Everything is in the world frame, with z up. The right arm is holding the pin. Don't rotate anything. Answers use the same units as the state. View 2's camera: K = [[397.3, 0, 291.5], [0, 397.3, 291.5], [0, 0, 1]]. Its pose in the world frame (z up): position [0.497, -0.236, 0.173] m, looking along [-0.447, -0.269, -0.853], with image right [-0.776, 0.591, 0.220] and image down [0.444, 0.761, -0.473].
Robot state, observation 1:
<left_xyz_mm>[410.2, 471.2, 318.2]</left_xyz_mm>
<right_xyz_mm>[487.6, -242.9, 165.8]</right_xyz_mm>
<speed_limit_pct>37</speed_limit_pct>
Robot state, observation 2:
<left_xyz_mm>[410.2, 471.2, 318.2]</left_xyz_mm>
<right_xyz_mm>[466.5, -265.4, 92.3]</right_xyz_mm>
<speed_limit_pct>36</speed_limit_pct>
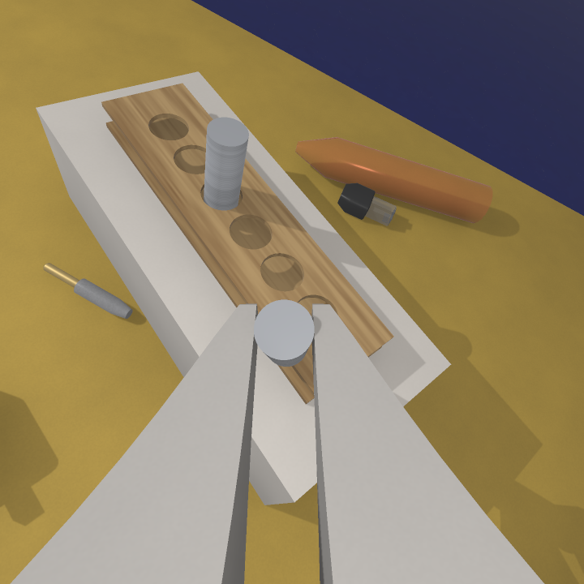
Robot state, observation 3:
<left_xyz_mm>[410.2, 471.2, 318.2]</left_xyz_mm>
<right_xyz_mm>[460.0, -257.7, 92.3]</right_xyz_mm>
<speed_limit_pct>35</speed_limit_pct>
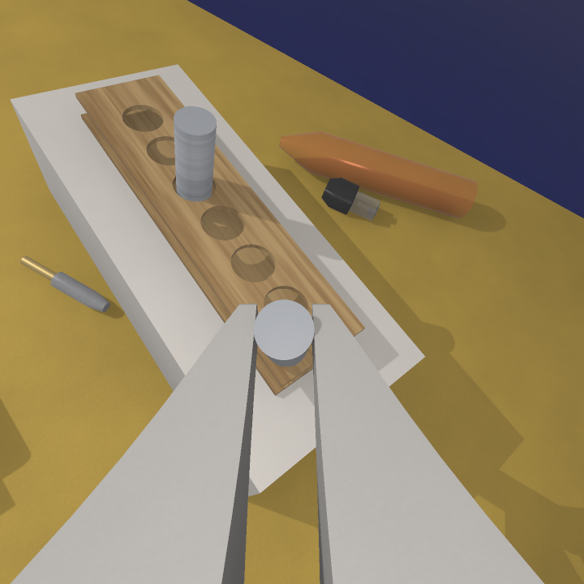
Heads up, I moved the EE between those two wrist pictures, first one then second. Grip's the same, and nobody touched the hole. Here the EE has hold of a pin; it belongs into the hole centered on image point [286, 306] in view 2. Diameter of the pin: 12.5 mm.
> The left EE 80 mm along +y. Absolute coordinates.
[410.2, 551.2, 318.2]
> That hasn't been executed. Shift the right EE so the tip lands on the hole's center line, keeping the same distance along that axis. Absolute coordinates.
[451.1, -268.7, 92.3]
